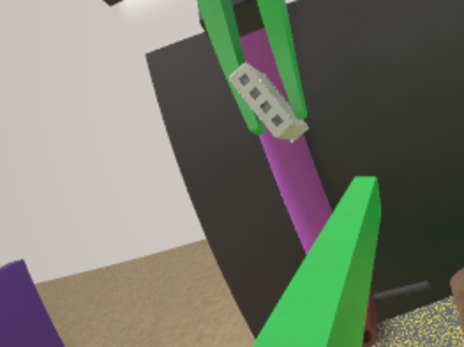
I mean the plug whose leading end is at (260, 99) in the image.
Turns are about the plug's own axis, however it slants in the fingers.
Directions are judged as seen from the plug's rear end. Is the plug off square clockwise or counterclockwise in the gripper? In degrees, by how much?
clockwise, 20 deg
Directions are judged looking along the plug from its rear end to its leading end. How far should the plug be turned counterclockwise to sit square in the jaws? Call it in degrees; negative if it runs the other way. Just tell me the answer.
20
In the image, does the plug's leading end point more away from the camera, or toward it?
toward
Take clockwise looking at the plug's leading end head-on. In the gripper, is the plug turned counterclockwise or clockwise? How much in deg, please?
counterclockwise, 20 deg
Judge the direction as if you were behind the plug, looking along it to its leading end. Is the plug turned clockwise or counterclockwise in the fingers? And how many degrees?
clockwise, 20 deg
